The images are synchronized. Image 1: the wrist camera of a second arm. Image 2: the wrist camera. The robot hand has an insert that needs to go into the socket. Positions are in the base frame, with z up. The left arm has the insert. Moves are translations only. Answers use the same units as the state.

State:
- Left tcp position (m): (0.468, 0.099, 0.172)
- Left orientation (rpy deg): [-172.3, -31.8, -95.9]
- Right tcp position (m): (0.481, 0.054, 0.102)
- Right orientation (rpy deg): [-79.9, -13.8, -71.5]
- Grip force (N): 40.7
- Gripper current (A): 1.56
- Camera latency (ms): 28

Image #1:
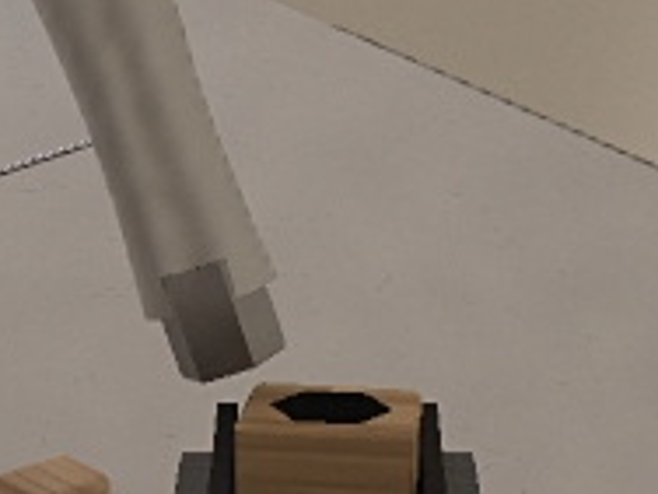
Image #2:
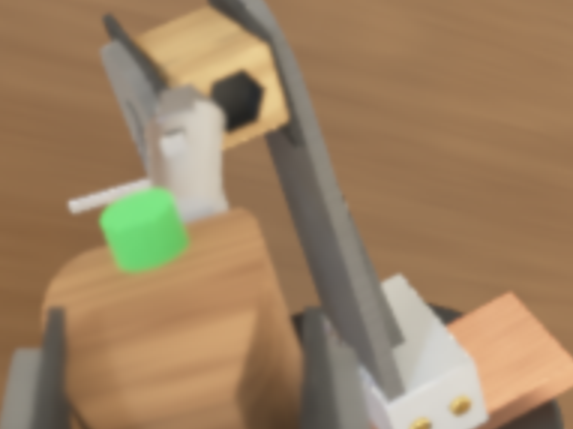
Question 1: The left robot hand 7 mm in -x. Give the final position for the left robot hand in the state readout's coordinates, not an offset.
(0.461, 0.099, 0.172)

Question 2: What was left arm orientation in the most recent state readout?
[-172.3, -31.8, -95.9]
